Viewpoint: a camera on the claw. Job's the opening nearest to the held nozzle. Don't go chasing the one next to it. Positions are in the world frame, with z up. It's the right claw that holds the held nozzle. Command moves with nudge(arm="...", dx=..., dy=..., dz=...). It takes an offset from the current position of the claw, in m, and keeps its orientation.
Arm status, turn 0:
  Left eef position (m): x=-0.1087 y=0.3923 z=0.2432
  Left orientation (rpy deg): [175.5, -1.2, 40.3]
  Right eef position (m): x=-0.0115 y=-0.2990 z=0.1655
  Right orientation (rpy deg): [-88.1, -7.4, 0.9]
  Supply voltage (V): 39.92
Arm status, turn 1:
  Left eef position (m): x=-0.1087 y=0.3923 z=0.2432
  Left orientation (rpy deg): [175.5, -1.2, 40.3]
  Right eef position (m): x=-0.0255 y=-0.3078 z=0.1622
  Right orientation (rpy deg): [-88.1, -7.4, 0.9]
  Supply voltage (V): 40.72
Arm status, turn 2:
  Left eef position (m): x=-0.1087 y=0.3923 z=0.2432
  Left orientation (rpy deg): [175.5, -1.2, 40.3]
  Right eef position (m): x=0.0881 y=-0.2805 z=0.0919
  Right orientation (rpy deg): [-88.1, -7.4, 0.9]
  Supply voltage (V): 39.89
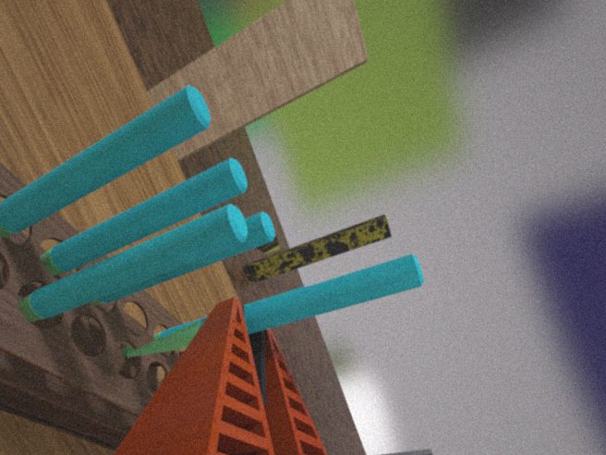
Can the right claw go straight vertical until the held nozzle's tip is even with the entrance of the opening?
nudge(arm="right", dx=0.0000, dy=0.0000, dz=-0.0010)
